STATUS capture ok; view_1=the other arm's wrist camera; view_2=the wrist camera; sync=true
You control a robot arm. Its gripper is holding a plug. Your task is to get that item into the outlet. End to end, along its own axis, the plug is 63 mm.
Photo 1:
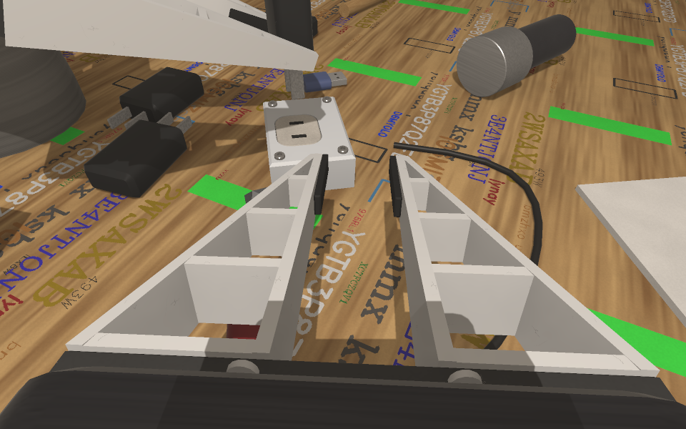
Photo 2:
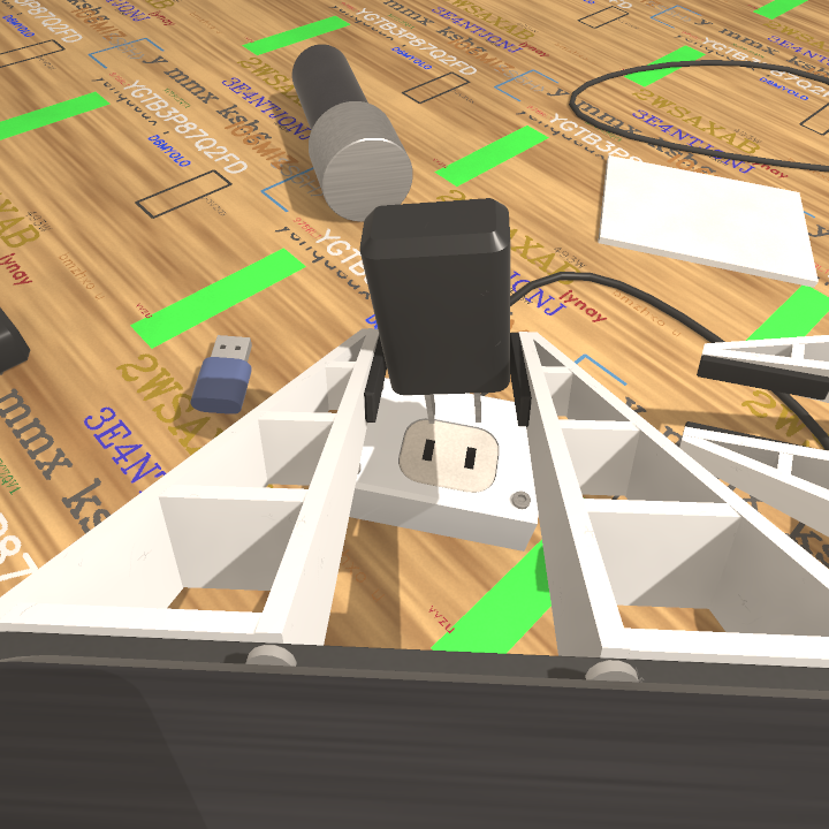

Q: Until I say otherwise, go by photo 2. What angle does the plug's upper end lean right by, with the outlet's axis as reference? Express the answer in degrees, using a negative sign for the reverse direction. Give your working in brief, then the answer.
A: Tip at [455, 414]
50 mm back along its center line: [439, 272]
If it were straight, that would be at [482, 274]
The difference has a component of 42.9 px left
At about 4.72 px/mm, that's 42.9 / 4.72 = 9.1 mm
Its upper end leans asin(9.1 / 50) = 10° that way, so its tip points right
Answer: -10

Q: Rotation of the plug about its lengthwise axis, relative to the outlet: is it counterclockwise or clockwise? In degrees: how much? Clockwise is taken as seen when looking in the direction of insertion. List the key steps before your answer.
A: Across its tip, its midline runs from [429, 415] to [481, 413]
Matched to the outlet, that would run from [430, 412] to [481, 416]
So it's rolled about 7° counterclockwise
Answer: Counterclockwise, 7 degrees

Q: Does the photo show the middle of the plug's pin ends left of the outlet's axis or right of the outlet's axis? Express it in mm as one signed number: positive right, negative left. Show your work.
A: Tip at [455, 414], outlet at [449, 454]
Gap along the axis ≈ 19.9 mm
Pushed straight in, it lands at [447, 453]
Its miss has a component of 1.8 px left
Scale that way ≈ 3.34 px/mm
Offset = 1.8 / 3.34 = 0.5 mm
Answer: -0.5

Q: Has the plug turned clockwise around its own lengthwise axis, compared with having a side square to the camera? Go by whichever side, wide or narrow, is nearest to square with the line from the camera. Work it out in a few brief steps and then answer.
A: Across its tip, its midline runs from [429, 415] to [481, 413]
Square to the camera, that would run from [429, 417] to [481, 411]
So it's rolled about 6° clockwise
Answer: Yes
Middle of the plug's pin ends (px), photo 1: [295, 94]
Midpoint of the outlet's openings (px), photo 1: [297, 129]
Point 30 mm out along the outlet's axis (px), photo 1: [294, 76]
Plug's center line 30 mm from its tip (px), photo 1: [289, 30]
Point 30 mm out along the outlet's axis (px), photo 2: [461, 391]
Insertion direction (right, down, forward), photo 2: [-0.07, 0.59, 0.81]
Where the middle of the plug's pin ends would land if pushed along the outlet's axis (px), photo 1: [297, 128]

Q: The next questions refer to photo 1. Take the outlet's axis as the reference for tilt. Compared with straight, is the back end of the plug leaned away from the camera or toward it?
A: Away from the camera

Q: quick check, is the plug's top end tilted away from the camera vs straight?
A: yes
